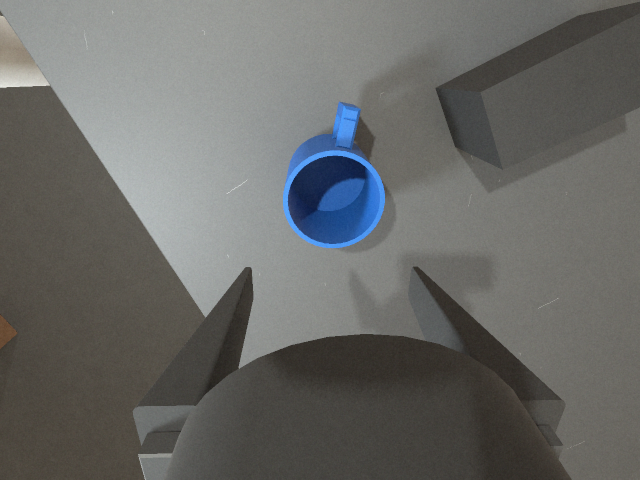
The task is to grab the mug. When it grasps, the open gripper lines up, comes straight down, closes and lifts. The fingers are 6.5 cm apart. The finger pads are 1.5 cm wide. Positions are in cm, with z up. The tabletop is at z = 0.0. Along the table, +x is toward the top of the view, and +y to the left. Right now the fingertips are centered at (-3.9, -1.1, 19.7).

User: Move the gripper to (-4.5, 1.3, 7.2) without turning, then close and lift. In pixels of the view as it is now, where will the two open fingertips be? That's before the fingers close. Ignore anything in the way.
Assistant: (242, 201) and (332, 202)

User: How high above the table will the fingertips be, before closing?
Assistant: 7.2 cm

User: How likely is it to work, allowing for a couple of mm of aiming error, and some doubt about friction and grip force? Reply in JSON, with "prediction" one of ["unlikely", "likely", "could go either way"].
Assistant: {"prediction": "likely"}

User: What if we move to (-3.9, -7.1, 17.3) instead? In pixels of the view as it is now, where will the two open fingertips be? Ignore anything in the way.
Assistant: (387, 255) and (522, 254)

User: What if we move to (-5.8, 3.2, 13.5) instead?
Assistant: (195, 256) and (307, 256)

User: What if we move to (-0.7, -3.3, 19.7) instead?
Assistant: (305, 206) and (475, 207)

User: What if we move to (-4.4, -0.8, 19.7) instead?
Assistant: (245, 292) and (400, 291)

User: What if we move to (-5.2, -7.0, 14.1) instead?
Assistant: (371, 249) and (484, 249)

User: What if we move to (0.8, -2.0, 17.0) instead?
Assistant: (273, 154) and (425, 155)

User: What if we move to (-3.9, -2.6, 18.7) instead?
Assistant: (289, 270) and (437, 269)
